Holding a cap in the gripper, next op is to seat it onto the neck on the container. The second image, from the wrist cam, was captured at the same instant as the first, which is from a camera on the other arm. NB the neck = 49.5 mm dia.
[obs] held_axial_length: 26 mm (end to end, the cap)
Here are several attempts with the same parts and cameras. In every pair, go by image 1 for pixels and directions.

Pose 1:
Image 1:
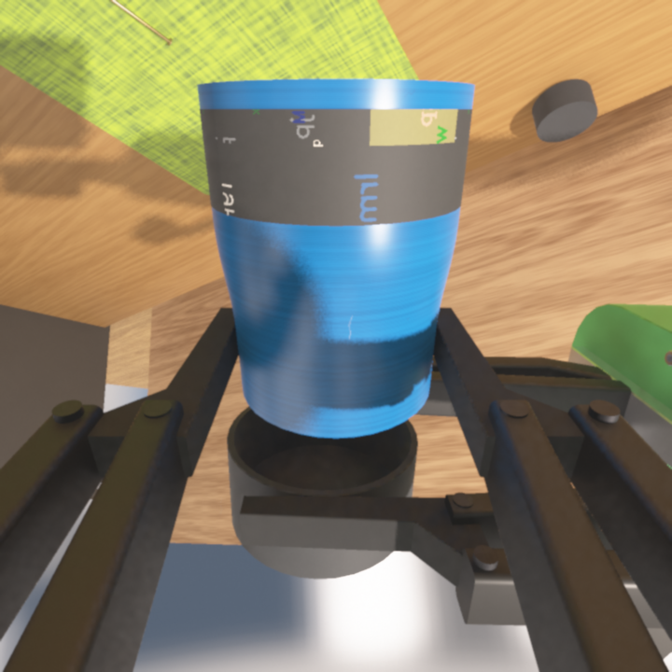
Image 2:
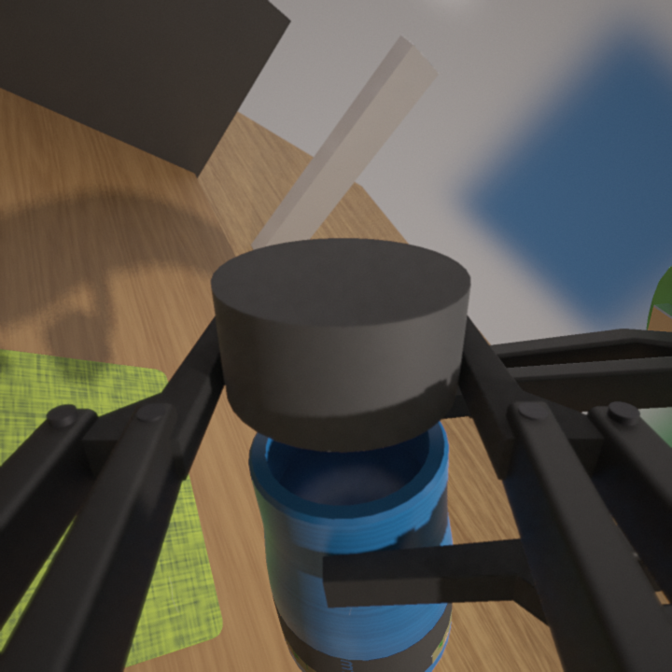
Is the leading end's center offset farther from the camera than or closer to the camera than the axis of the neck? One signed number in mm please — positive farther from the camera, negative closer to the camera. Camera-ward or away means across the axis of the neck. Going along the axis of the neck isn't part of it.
0

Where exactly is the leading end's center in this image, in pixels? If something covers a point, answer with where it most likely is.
(323, 430)

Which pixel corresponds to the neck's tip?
(336, 381)

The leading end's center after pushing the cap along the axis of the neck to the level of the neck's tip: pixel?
(322, 381)

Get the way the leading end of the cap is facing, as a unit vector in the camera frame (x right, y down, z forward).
[0.03, -0.93, -0.36]

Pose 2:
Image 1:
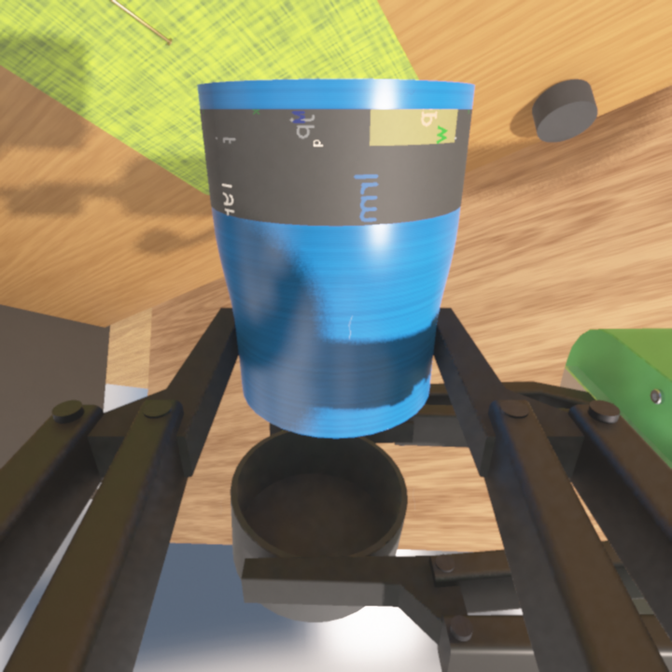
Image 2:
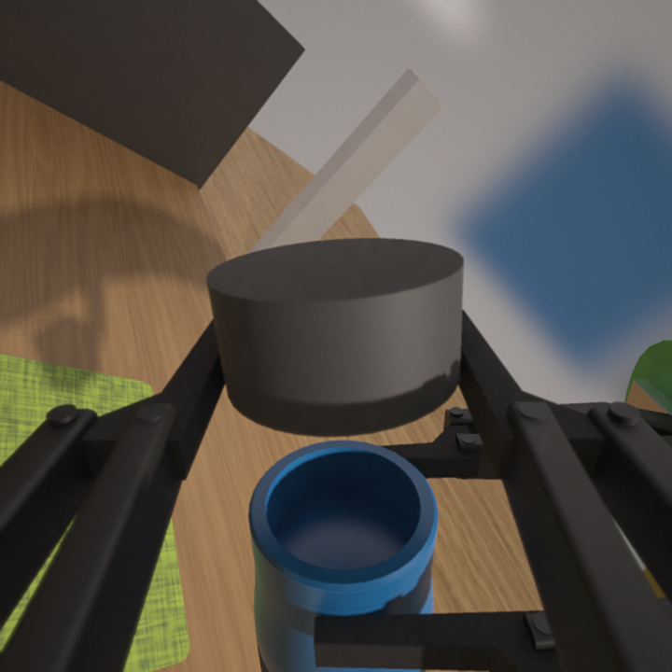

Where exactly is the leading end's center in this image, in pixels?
(320, 483)

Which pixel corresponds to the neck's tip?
(336, 381)

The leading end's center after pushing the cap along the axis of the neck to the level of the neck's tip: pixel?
(318, 381)

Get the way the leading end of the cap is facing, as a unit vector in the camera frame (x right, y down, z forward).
[0.08, -0.86, -0.49]

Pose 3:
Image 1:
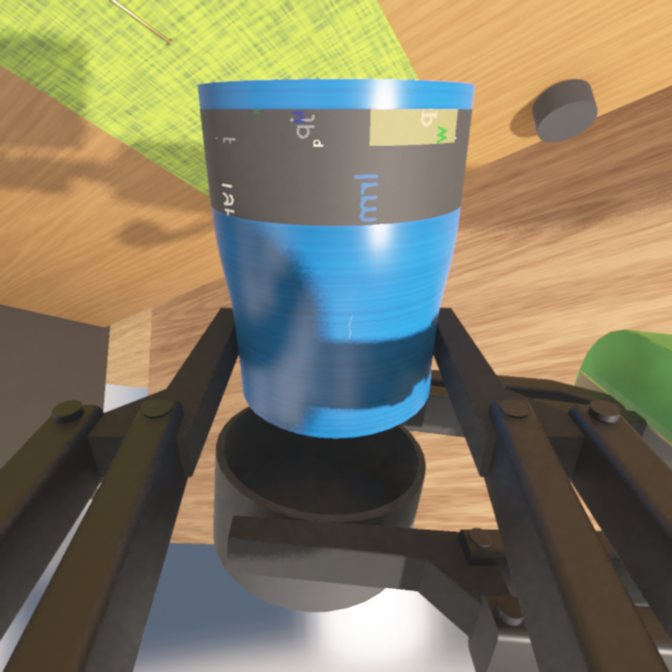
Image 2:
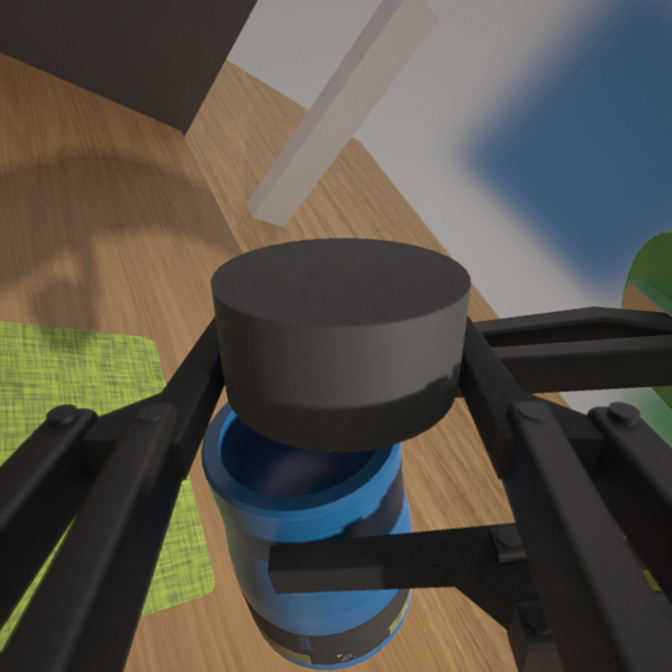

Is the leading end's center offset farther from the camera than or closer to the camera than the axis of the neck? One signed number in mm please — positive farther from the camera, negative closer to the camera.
-11

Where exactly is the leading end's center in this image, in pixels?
(322, 444)

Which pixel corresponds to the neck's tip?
(336, 381)

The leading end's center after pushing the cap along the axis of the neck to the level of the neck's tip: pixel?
(322, 405)

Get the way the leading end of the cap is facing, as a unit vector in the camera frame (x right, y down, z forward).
[0.12, -0.93, -0.36]
